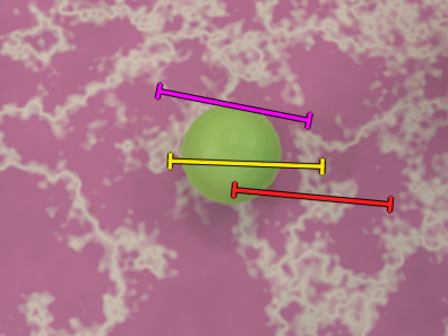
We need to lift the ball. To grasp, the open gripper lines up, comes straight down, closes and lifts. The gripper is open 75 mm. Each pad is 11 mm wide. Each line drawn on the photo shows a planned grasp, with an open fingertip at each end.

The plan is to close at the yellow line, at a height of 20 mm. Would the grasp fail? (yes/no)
no
